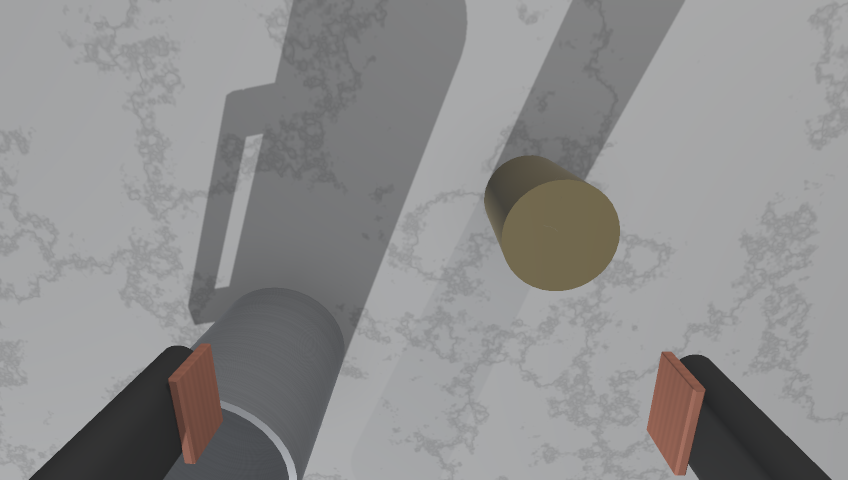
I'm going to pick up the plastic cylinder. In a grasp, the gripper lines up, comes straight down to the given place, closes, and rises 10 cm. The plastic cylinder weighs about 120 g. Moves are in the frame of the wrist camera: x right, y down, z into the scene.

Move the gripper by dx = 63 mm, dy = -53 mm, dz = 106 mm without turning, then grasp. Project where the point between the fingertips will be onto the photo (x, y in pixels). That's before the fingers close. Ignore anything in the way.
[561, 202]

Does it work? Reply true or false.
true

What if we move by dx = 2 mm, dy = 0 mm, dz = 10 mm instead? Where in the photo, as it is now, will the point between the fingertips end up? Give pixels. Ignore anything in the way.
[441, 374]

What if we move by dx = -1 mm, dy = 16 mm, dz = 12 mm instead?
[429, 431]

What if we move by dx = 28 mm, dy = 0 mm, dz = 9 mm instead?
[539, 375]

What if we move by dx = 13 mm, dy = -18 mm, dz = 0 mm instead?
[487, 313]

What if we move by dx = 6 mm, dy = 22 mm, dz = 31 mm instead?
[449, 424]

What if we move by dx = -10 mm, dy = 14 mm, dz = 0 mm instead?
[391, 446]
